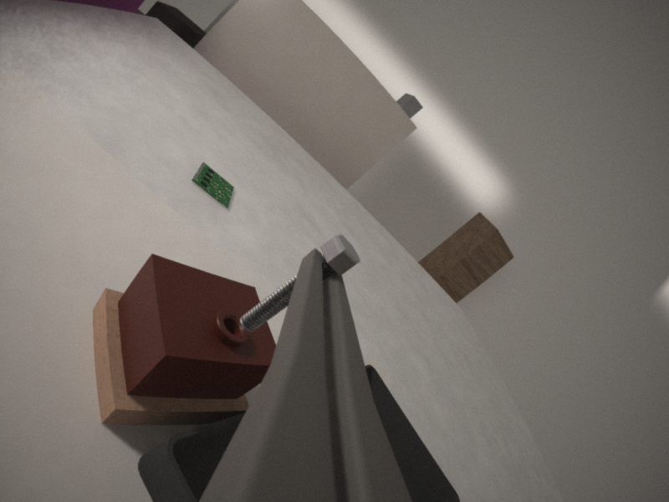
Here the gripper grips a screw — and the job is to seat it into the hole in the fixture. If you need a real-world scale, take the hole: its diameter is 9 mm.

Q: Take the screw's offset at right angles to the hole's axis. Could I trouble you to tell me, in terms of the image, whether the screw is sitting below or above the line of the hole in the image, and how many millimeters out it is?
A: Below, 3 mm
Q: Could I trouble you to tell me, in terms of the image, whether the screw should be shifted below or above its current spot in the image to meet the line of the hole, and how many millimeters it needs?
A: Above, 3 mm
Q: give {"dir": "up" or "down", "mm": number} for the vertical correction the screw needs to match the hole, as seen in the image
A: {"dir": "up", "mm": 3}
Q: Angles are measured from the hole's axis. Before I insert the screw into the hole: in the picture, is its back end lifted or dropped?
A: Dropped
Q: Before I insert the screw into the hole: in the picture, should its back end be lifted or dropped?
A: Lifted
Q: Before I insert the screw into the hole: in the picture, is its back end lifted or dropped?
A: Dropped
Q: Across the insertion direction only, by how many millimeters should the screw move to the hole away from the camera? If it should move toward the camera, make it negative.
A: +5 mm
